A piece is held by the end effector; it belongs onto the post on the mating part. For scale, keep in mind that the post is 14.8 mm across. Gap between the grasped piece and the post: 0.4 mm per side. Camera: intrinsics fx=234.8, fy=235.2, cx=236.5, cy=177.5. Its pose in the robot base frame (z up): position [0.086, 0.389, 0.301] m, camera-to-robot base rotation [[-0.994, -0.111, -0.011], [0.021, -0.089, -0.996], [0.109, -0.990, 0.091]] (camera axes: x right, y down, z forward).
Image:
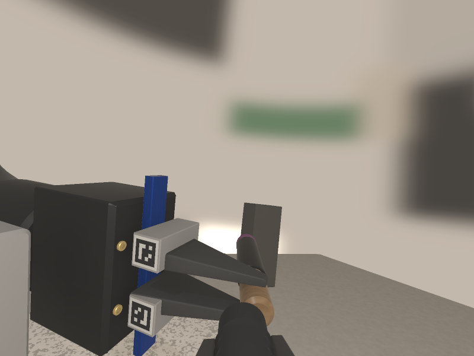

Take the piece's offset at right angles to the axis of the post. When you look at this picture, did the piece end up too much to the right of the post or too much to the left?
left
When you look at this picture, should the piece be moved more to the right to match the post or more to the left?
right
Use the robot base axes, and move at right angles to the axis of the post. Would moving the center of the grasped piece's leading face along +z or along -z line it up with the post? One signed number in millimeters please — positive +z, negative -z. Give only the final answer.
0.9
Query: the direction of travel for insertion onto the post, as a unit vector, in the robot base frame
[0.00, -0.99, 0.11]
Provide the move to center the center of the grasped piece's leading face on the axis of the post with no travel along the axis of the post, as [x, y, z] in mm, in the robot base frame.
[-6.8, 0.1, 0.9]
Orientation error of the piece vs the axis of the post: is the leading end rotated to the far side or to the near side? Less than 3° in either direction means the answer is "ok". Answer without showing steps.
ok
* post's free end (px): [257, 315]
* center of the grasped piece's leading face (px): [242, 325]
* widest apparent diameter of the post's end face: 25 px
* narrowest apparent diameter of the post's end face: 25 px
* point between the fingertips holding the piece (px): [243, 342]
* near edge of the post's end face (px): [256, 303]
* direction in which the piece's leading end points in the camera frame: [-0.01, -0.02, 1.00]
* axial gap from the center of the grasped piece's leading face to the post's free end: 6.0 mm
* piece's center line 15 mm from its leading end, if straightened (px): [243, 353]
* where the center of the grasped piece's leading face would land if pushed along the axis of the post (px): [241, 316]
